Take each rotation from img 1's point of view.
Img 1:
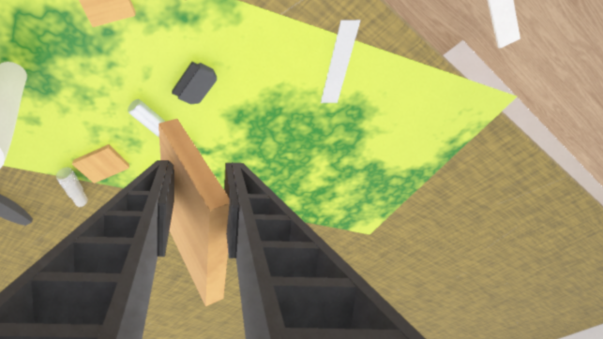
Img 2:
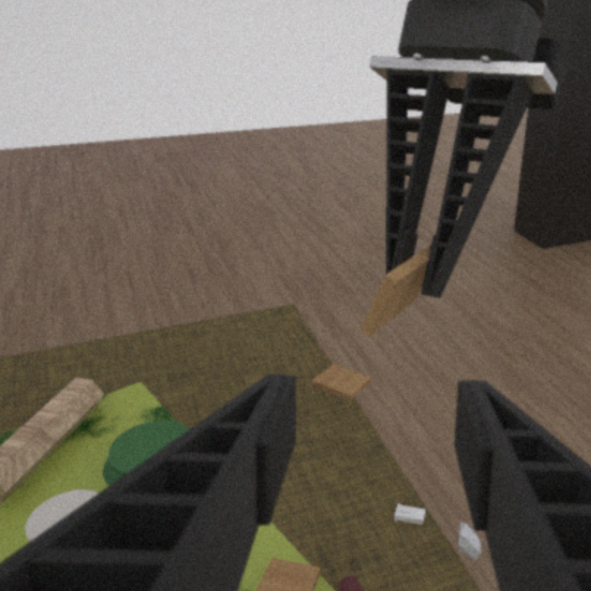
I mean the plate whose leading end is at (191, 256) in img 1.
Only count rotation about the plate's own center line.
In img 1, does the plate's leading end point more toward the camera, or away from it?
away
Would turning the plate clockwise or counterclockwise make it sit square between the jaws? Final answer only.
clockwise
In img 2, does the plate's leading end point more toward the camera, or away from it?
toward
